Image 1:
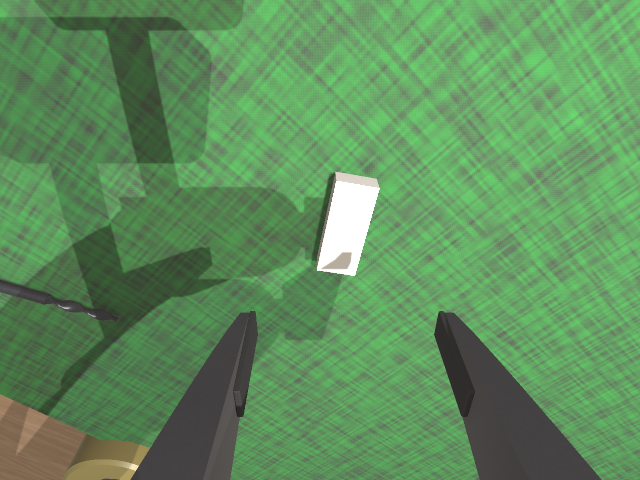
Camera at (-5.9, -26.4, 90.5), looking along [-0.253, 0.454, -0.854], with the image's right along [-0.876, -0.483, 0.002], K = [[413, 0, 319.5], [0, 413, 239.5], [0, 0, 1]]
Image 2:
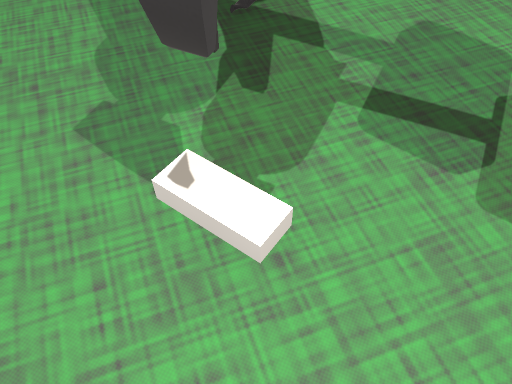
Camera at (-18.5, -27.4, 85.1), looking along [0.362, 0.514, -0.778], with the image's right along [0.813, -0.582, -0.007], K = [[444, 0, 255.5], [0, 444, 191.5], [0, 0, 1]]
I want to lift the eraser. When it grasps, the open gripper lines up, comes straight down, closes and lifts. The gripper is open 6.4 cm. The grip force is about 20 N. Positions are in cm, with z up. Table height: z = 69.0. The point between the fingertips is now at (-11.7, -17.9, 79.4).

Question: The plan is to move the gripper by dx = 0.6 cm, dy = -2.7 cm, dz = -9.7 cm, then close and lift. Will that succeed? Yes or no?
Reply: No

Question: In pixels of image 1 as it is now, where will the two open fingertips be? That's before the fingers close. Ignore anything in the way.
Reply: (290, 156) and (412, 156)

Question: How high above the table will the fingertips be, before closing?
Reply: 0.7 cm
